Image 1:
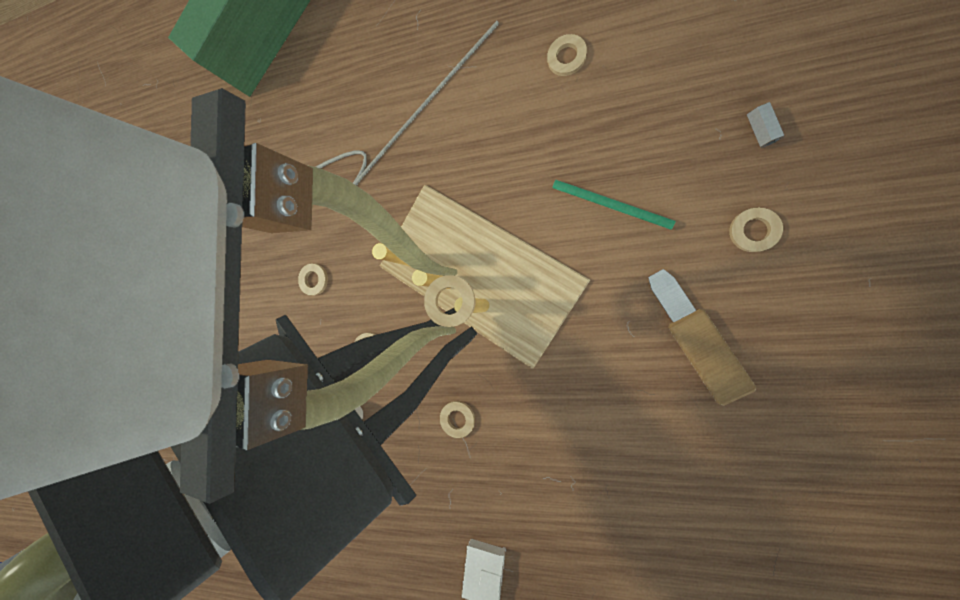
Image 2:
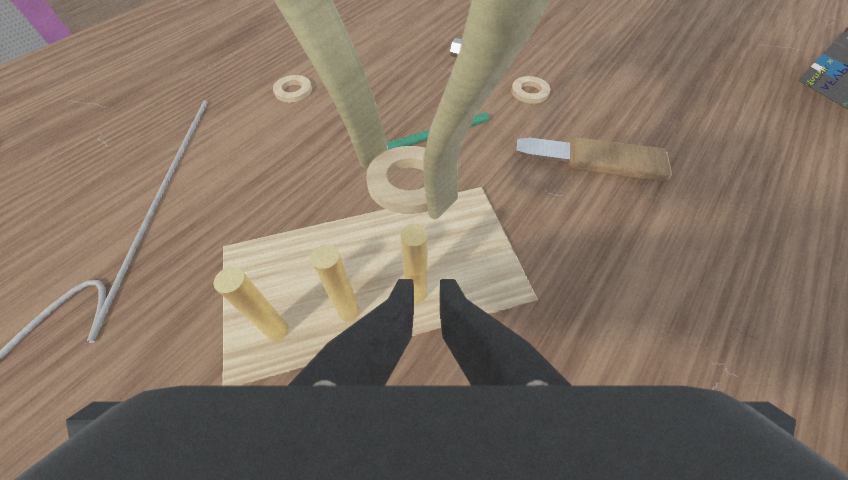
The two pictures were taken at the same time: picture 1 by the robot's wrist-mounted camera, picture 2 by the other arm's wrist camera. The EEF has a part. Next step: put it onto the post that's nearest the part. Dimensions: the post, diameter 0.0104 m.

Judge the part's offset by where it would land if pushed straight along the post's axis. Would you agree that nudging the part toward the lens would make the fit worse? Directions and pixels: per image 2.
No
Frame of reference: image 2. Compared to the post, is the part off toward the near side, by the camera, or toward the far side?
Toward the far side, 2.9 mm.
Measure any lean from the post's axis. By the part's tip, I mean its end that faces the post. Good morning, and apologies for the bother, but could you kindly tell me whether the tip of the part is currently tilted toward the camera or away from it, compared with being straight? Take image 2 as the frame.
Toward
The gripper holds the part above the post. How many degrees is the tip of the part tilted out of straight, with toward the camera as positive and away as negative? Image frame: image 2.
+4°
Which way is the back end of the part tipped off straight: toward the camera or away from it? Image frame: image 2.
The back end is tipped away from the camera.
